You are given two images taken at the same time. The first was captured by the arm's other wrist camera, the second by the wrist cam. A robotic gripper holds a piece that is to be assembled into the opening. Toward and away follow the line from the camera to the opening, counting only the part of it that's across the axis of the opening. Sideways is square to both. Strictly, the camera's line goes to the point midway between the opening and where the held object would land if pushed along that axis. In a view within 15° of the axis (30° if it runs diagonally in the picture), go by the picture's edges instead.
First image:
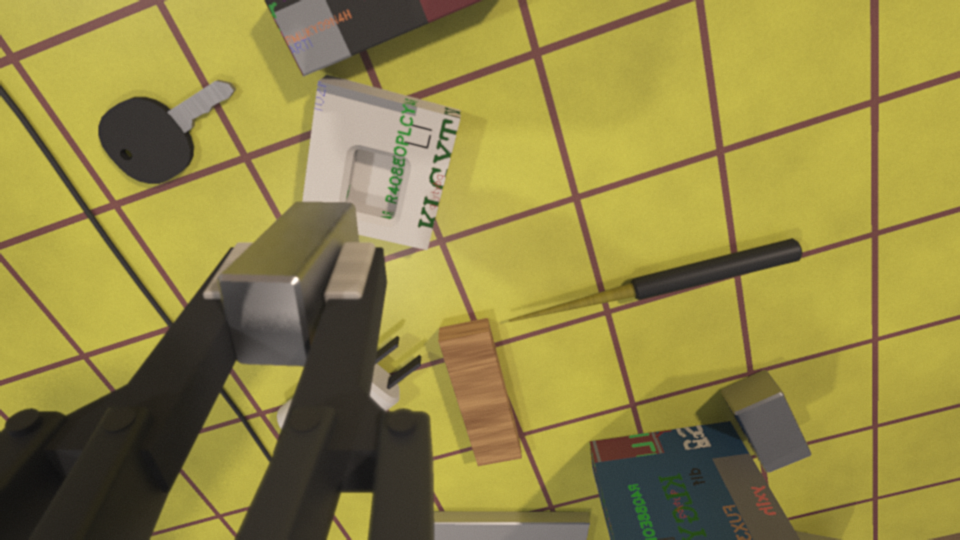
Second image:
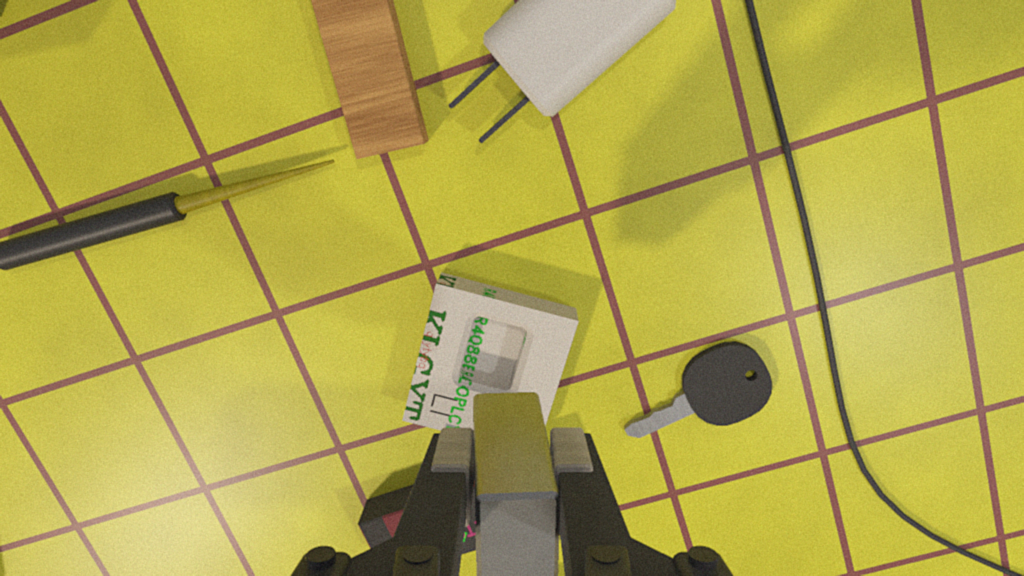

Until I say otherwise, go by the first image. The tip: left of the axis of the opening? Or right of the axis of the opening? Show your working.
Tip at [329, 238], opening at [374, 187]
Gap along the axis ≈ 42.7 mm
Pushed straight in, it lands at [356, 183]
Its miss has a component of 17.7 px left
Scale that way ≈ 3.09 px/mm
Offset = 17.7 / 3.09 = 5.7 mm
Final answer: Left
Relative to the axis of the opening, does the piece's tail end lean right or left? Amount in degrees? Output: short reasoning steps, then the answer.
Tip at [329, 238]
30 mm back along its center line: [288, 293]
If it were straight, that would be at [301, 296]
The difference has a component of 13.1 px left
At about 4.75 px/mm, that's 13.1 / 4.75 = 2.8 mm
Its tail end leans asin(2.8 / 30) = 5° that way, so its tip points right
Final answer: Left, 5°
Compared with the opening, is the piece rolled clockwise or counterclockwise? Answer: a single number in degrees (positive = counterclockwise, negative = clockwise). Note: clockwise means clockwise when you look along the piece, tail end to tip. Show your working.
Across its tip, its midline runs from [302, 237] to [356, 239]
Matched to the opening, that would run from [302, 231] to [356, 245]
So it's rolled about 15° counterclockwise
Final answer: +15
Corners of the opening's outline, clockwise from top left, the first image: [353, 149], [406, 162], [393, 222], [343, 211]
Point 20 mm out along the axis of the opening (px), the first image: [364, 210]
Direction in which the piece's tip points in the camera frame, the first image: [0.06, -0.45, 0.89]
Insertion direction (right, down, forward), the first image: [-0.03, -0.47, 0.88]
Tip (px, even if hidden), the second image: [506, 428]
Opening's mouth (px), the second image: [492, 356]
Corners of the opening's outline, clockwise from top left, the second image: [473, 317], [528, 331], [510, 394], [456, 380]
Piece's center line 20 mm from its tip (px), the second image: [510, 474]
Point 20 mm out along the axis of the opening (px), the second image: [488, 384]
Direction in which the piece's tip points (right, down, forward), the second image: [-0.06, -0.33, 0.94]
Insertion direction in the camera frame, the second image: [0.03, -0.30, 0.95]
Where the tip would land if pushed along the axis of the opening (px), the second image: [510, 360]
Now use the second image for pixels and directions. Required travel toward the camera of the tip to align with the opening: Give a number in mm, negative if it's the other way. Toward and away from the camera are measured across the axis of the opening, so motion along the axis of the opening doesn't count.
+0.7
